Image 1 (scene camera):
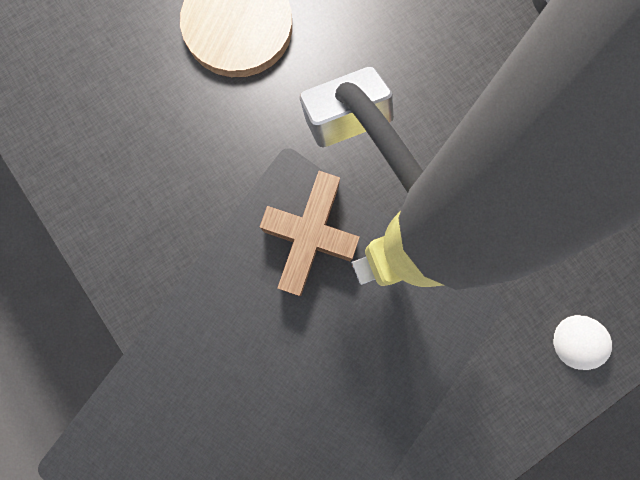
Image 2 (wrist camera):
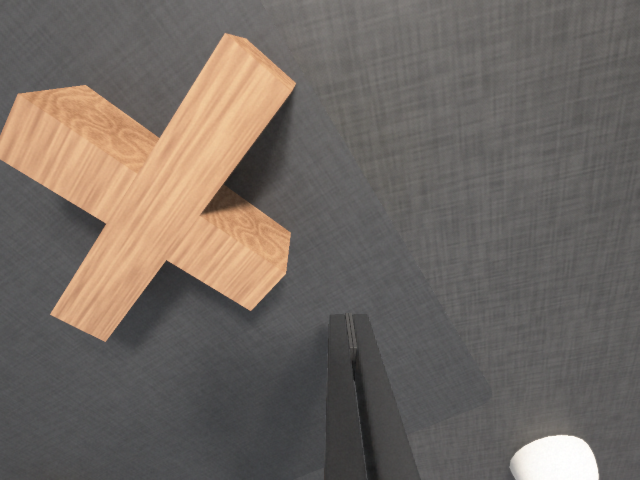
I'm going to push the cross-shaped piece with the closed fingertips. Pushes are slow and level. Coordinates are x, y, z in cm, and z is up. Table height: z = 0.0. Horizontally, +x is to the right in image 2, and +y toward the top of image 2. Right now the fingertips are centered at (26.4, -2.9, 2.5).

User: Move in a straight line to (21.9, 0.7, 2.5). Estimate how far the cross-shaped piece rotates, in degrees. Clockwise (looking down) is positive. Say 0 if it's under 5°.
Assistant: 0

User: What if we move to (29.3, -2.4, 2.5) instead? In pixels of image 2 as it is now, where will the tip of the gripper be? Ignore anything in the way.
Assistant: (420, 319)

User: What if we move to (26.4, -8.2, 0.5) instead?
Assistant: (340, 380)
